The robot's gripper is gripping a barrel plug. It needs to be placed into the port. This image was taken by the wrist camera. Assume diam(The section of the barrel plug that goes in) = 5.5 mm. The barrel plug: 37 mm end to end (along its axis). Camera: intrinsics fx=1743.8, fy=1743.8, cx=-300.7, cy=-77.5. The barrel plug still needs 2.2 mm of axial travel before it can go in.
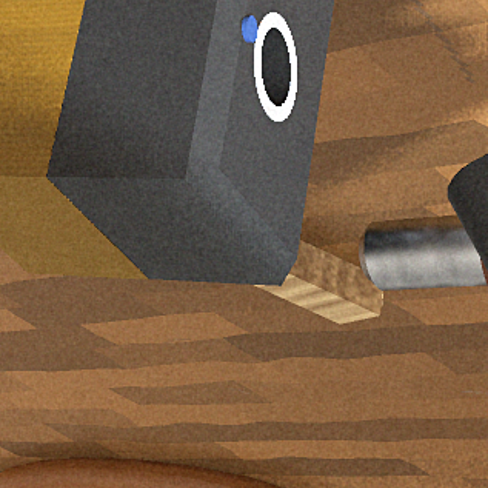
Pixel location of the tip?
[369, 256]
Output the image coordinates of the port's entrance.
[275, 66]
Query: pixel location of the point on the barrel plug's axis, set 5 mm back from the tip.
[431, 252]
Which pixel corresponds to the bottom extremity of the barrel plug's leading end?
[372, 280]
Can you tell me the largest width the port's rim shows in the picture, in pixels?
79 px
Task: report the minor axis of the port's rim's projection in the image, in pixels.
30 px
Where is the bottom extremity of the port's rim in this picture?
[277, 106]
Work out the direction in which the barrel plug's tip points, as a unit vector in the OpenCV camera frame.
[-0.72, 0.19, 0.67]
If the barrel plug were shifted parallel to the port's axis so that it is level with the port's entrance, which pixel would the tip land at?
[342, 255]
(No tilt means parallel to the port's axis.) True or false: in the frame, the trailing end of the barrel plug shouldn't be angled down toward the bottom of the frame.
False
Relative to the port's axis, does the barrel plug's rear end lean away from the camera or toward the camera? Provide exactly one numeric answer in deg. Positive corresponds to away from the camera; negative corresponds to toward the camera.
-4
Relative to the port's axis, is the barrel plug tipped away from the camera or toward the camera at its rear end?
toward
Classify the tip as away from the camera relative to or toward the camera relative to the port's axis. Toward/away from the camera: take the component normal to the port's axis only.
away
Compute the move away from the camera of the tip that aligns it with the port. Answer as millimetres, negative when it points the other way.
-12.5
